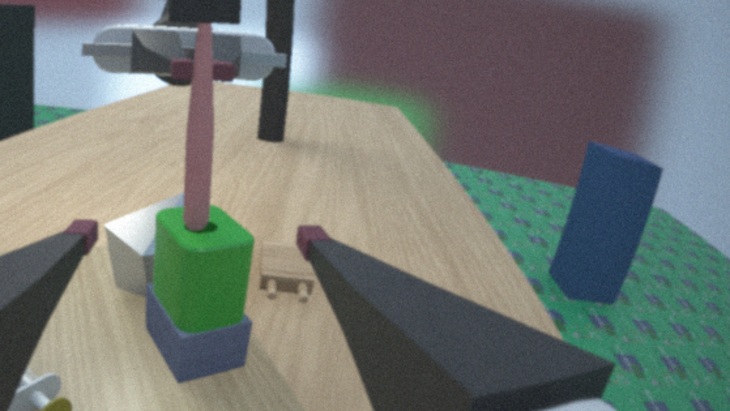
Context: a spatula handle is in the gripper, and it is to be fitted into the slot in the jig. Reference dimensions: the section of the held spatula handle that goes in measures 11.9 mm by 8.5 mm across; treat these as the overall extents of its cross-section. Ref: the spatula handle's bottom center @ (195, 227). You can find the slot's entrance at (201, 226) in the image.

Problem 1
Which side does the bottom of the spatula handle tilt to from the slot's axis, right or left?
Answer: right
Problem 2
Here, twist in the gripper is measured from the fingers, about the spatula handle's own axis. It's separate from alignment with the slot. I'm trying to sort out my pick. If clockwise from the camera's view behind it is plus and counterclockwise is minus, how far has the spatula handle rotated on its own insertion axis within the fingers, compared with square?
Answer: -16°
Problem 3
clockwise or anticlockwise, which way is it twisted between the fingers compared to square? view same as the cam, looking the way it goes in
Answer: anticlockwise
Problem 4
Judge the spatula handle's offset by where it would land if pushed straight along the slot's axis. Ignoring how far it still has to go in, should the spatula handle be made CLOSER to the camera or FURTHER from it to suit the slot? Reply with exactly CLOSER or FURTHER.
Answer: FURTHER
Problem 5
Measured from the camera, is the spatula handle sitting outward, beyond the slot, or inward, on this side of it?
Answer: Inward
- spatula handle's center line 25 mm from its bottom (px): (198, 174)
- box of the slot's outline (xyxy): [184, 220, 218, 233]
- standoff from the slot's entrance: 1 mm
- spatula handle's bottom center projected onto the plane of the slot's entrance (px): (195, 229)
